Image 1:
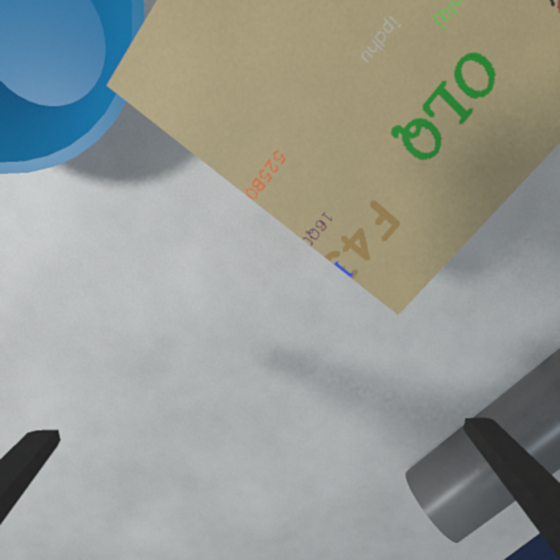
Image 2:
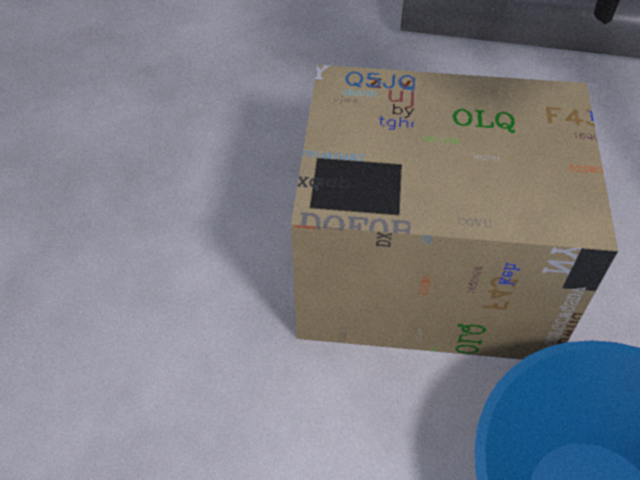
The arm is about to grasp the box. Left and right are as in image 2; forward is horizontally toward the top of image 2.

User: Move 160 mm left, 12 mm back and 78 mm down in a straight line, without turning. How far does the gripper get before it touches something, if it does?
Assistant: About 86 mm
